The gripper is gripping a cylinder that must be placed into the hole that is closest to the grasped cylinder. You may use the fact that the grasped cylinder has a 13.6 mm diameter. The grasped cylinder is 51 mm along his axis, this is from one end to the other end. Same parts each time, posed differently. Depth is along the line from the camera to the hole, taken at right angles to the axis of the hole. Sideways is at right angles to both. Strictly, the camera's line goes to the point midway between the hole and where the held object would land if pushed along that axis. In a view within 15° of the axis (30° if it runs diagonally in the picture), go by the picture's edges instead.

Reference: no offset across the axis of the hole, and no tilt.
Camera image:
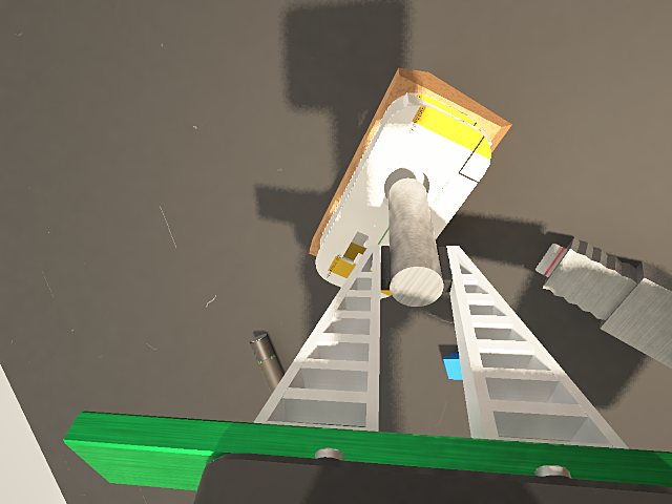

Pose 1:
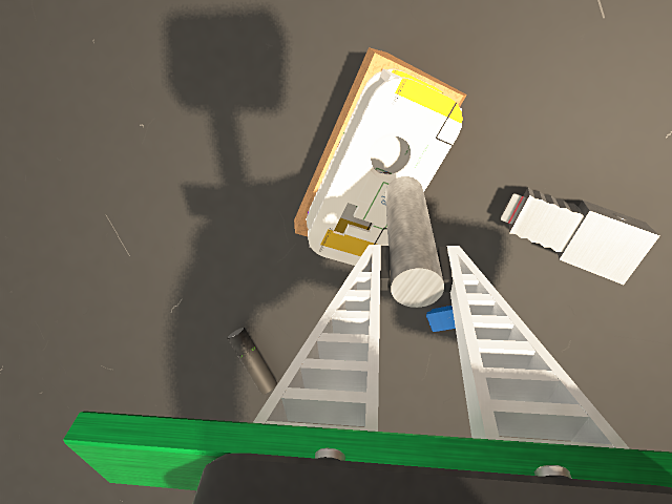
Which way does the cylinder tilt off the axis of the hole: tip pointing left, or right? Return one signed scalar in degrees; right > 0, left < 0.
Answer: 10

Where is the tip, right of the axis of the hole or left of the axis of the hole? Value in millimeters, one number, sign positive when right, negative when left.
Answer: -3

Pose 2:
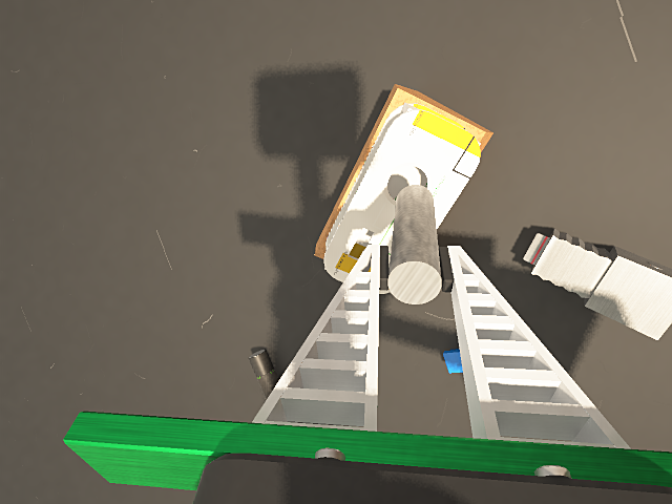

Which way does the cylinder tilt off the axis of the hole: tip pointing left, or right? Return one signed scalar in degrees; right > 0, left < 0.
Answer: 8

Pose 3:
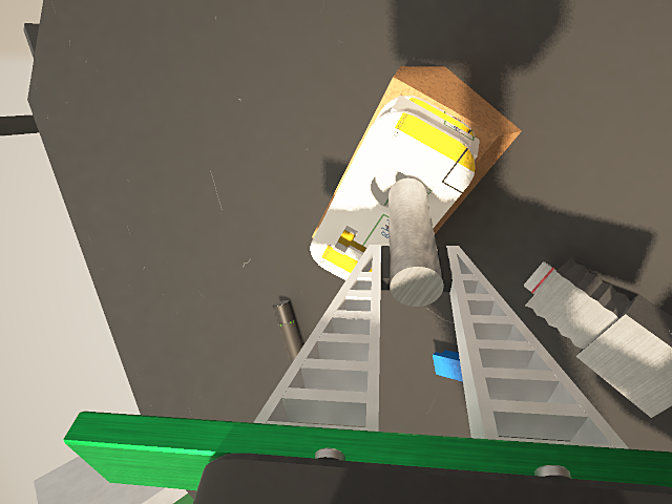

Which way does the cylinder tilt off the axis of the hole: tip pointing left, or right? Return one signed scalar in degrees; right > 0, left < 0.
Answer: -11

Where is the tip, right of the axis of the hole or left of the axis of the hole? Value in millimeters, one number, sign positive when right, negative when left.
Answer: 6
